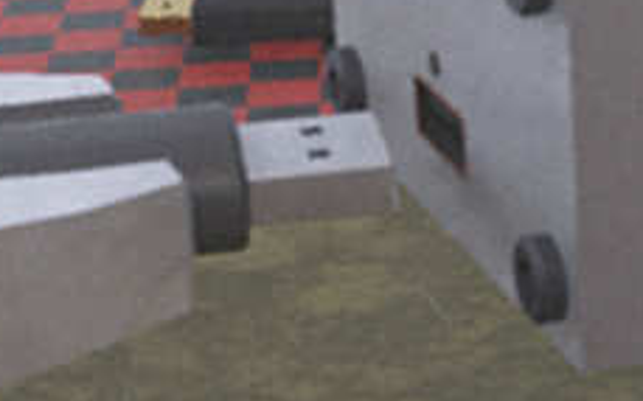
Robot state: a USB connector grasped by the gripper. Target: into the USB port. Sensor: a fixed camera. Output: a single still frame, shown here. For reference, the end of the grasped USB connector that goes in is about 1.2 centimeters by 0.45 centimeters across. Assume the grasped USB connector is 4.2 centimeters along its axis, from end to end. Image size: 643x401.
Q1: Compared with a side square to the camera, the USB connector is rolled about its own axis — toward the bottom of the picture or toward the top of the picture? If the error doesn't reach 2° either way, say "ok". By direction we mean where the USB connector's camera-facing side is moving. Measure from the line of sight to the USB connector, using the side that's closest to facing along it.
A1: down

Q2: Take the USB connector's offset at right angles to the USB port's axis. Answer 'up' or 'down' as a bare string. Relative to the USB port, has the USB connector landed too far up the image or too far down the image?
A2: down

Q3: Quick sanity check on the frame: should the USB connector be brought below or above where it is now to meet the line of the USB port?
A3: Above

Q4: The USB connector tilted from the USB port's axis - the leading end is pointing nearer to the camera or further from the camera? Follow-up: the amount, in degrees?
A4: 9° nearer

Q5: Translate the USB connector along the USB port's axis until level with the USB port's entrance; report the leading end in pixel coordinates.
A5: (436, 152)

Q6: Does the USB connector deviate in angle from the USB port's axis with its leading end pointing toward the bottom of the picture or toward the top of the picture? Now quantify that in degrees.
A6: 3° down

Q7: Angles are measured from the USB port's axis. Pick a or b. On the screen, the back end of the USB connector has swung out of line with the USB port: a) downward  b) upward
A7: b

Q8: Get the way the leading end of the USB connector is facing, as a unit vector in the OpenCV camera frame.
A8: [0.99, -0.10, 0.01]

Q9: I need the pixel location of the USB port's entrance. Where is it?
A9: (439, 124)

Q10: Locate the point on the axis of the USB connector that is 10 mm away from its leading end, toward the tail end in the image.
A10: (265, 173)

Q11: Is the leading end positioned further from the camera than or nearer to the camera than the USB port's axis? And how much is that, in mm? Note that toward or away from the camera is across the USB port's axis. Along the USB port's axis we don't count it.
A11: 2.4 mm further

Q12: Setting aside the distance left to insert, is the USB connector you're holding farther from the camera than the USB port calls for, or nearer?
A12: Farther

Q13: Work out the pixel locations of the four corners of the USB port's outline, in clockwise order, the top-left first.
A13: (414, 74), (463, 119), (466, 177), (417, 129)

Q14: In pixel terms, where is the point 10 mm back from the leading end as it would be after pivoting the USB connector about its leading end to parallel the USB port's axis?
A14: (268, 180)

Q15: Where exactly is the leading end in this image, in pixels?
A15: (386, 160)

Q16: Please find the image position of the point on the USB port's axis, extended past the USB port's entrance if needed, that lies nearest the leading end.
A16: (389, 132)
